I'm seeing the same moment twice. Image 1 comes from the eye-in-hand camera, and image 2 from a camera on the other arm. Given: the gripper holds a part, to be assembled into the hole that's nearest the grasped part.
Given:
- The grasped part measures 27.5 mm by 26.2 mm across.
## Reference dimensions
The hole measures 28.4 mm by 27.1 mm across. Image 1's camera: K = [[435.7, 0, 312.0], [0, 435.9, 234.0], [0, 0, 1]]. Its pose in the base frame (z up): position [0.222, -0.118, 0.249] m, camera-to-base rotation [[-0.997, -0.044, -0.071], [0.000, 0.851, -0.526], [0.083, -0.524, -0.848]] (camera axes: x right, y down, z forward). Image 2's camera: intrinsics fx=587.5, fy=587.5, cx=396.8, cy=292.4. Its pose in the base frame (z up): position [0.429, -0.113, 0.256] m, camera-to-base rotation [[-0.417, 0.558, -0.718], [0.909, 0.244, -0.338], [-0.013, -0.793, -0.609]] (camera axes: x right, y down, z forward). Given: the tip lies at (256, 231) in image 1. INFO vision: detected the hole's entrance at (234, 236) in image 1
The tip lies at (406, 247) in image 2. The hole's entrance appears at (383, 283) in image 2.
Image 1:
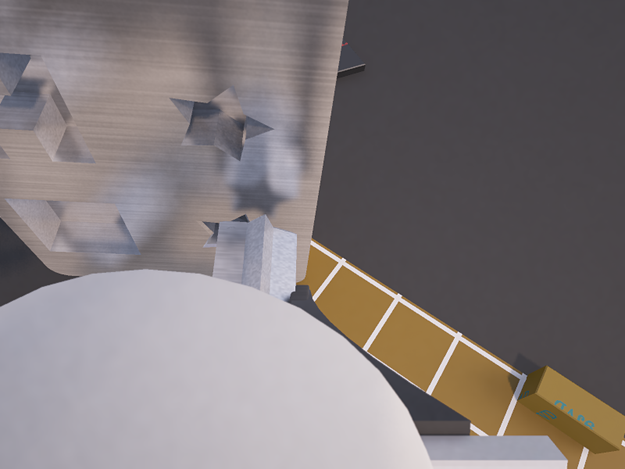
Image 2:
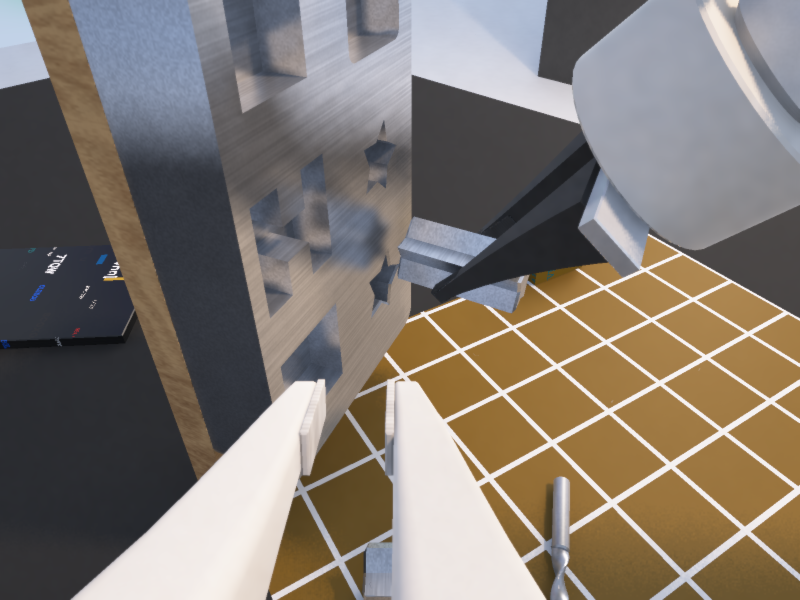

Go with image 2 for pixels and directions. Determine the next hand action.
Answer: Tilt the part's rear end 3° toward the top of the picture, pivoting on its tip. Twist it 5° clockwise, as seen from its rear end. Shift the part 18 mm toward the bottom of the picture and 2 mm to the far side. Then guide it straight in.
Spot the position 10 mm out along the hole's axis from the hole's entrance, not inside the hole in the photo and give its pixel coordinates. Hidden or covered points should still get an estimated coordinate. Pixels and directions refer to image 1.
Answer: (232, 258)
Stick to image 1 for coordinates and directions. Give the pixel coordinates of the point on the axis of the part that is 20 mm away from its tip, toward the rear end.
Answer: (252, 283)
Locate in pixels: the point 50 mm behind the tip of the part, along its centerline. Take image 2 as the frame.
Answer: (517, 279)
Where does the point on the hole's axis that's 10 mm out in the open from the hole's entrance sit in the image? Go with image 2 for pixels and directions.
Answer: (404, 289)
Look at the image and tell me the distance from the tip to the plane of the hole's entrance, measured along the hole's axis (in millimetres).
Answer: 7 mm
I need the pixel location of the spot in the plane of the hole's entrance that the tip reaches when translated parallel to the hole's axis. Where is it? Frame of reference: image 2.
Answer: (392, 243)
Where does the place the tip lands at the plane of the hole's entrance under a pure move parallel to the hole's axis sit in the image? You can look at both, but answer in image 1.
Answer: (258, 215)
